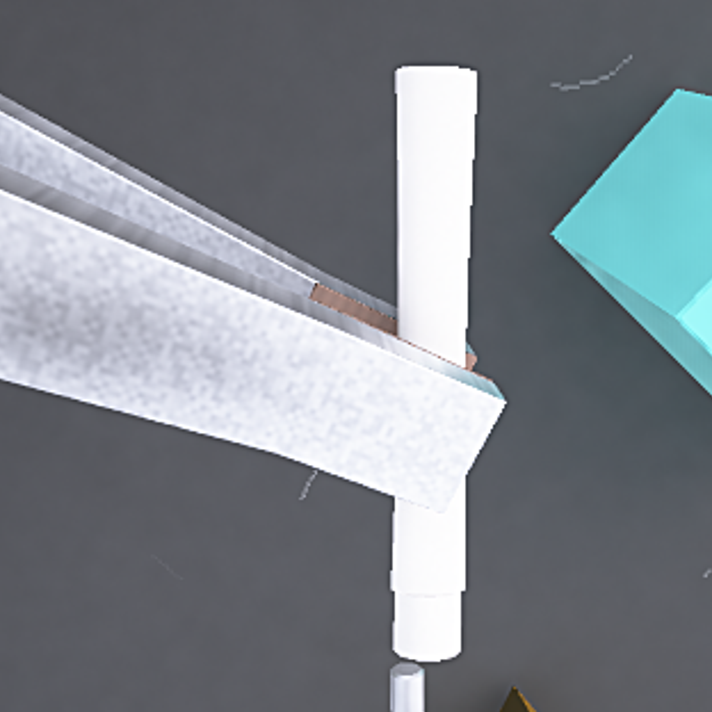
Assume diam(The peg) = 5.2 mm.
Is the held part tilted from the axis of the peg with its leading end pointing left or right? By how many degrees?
left, 1°
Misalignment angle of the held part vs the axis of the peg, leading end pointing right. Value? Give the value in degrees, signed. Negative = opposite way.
-1
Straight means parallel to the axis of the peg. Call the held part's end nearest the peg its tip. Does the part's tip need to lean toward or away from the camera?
It needs to lean away from the camera.
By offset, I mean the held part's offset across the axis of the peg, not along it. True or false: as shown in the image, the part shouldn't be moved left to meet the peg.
False
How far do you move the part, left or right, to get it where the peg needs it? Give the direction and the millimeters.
3.1 mm left
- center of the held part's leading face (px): (426, 650)
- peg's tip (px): (406, 668)
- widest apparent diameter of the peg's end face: 27 px
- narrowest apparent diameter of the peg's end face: 13 px
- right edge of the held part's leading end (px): (459, 651)
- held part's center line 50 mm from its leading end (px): (432, 317)
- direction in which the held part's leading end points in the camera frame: [-0.01, 0.98, 0.19]
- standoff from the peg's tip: 3.1 mm
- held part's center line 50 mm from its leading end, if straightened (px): (426, 319)
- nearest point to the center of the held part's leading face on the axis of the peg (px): (406, 651)
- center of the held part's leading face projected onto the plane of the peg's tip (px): (426, 668)
